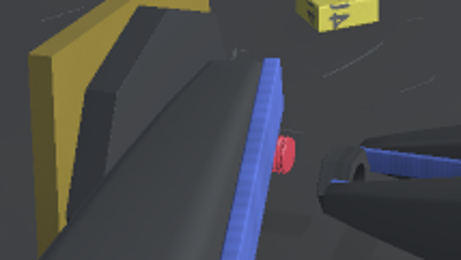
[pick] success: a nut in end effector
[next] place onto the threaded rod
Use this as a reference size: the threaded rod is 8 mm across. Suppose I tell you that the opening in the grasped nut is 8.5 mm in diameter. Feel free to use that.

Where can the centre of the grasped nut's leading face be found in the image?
[328, 178]

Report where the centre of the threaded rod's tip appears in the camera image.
[289, 155]

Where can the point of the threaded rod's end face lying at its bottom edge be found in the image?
[286, 173]

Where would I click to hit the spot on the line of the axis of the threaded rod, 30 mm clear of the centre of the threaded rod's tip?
[420, 172]

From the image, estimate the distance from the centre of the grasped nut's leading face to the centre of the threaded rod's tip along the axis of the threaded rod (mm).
10.0 mm

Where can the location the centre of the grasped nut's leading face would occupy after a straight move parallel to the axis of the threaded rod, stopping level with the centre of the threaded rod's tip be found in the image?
[285, 173]

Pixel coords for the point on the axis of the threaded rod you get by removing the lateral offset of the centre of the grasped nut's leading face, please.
[332, 161]
